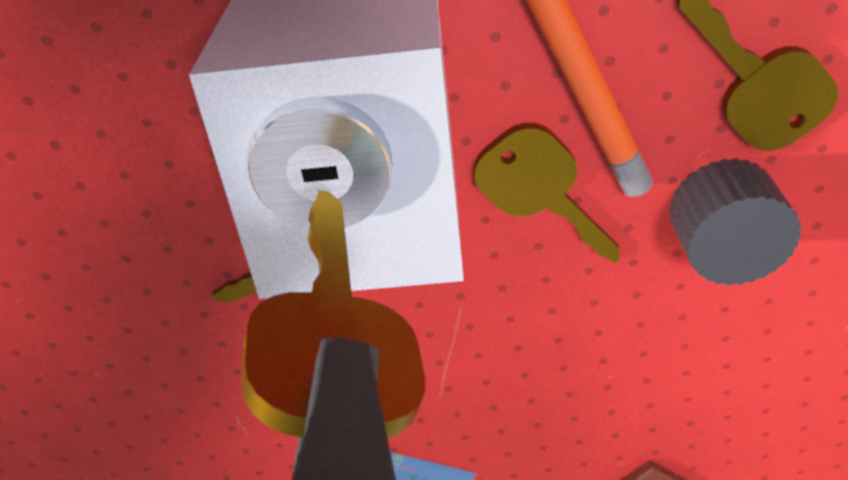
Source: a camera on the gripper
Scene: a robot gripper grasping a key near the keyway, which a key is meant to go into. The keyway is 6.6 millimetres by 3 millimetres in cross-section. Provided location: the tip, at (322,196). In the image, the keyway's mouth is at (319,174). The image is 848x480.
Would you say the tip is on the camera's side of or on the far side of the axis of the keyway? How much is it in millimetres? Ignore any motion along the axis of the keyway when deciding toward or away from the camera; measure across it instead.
0.3 mm to the camera's side
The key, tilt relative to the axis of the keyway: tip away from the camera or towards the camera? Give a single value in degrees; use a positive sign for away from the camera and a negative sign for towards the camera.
+2
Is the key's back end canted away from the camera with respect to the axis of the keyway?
no
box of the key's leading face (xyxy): [315, 189, 328, 203]
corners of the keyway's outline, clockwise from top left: (300,168), (336,165), (339,179), (303,182)
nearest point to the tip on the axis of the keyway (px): (315,197)
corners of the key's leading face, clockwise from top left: (318,189), (328,191), (326,203), (315,201)
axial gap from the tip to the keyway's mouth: 7.6 mm
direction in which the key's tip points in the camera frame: [-0.14, -0.59, 0.79]
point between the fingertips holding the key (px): (339,384)
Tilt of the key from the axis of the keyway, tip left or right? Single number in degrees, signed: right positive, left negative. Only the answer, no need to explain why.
-8
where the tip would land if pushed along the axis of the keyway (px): (326,173)
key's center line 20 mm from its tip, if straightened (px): (309,268)
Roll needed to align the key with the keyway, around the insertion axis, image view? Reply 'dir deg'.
ccw 21
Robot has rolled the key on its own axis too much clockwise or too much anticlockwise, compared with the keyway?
clockwise
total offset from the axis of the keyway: 1.2 mm
